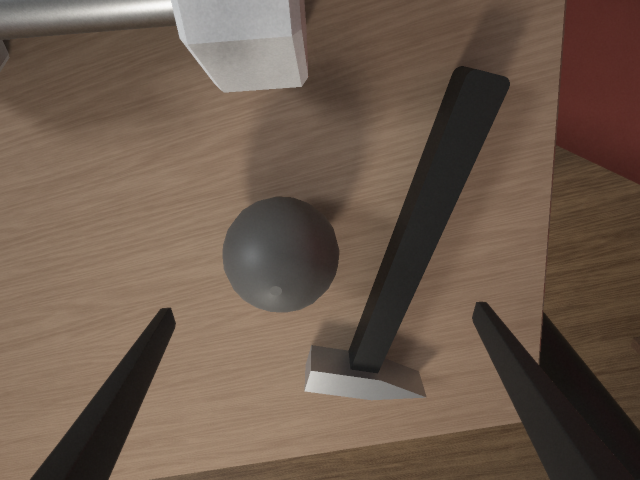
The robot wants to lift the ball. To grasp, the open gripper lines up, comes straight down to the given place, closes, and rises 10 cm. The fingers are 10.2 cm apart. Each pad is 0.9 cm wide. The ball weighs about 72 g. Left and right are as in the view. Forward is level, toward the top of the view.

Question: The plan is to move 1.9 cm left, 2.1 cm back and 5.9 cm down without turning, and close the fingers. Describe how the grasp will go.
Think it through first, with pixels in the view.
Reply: Open fingertips: (186, 265) and (384, 261)
Their height above the table: 3.8 cm
Way in: clear.
The fingers overlap it by 2.3 cm from their tips.
Width at the pads: 5.8 cm
Once gripped, the pads press on it about 10° from head-on.
Weight: about 72 g
Center of mass: (281, 254), 0.2 cm horizontally from the middle of where it's gripped
The pads can hold that.
Answer: It's held firmly, and lifts cleanly.

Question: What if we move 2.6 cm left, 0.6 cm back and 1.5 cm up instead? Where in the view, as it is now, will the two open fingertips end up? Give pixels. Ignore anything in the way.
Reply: (77, 365) and (405, 359)
